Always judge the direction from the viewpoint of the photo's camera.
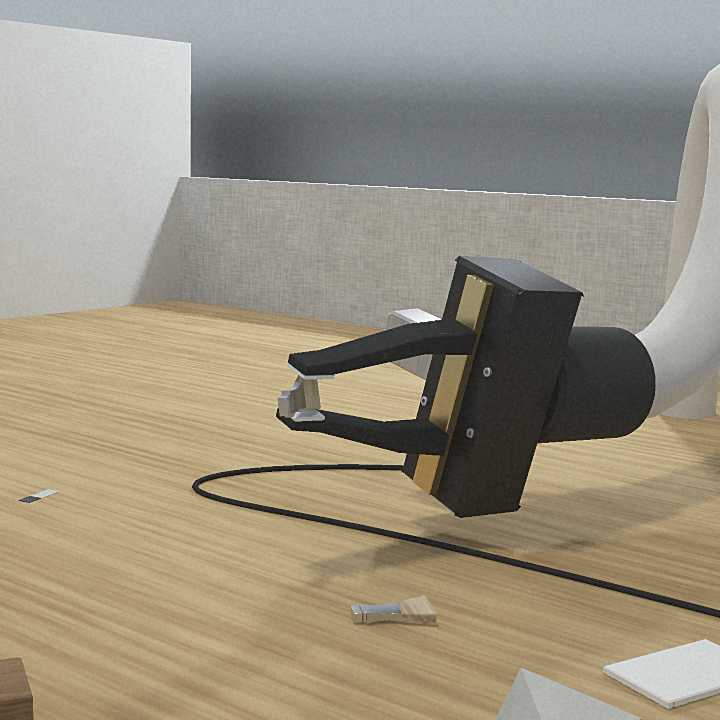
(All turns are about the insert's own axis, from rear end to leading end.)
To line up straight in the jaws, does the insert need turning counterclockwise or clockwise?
clockwise
